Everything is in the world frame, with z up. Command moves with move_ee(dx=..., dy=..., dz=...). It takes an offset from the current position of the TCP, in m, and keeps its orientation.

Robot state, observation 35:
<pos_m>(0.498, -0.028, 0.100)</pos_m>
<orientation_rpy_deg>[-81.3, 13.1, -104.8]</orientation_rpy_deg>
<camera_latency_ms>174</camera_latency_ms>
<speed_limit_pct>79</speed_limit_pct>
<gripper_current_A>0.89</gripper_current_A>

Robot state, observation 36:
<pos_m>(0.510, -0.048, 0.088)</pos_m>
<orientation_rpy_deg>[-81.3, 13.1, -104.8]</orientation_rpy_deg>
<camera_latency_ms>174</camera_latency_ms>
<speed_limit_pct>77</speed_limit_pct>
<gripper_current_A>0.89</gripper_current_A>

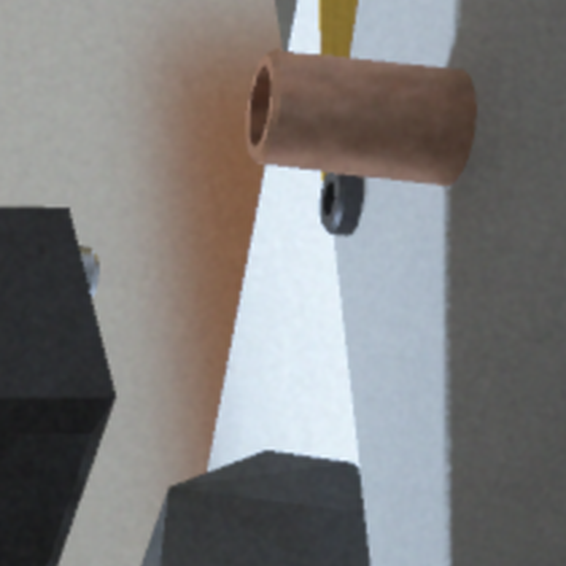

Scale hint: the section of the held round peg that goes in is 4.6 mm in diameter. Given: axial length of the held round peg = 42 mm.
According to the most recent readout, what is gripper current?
0.89 A

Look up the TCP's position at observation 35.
(0.498, -0.028, 0.100)

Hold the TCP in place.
move_ee(dx=0.000, dy=0.000, dz=0.000)
